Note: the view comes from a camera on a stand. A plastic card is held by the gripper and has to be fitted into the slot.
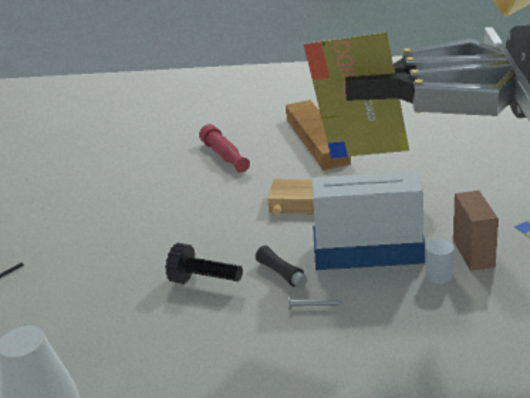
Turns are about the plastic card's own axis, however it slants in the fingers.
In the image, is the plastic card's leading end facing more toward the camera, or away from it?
away

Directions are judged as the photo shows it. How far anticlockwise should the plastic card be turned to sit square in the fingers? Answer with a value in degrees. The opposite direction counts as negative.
13

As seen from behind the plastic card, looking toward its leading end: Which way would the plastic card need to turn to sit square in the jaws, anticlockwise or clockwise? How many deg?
13° anticlockwise

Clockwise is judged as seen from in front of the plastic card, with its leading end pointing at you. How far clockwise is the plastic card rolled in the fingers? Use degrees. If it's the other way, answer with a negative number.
-13
